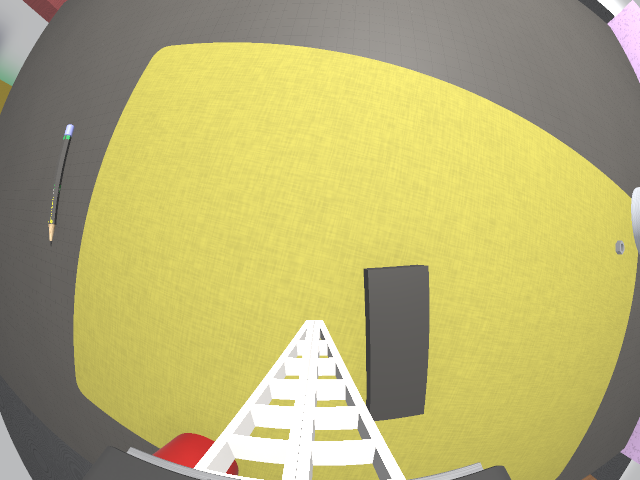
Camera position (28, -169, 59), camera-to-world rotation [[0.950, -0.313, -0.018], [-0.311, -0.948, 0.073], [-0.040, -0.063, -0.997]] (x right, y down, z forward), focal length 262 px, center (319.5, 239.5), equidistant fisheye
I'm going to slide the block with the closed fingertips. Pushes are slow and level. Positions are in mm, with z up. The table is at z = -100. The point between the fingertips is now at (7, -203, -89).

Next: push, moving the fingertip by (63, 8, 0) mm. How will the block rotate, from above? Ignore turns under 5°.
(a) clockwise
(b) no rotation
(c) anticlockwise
a
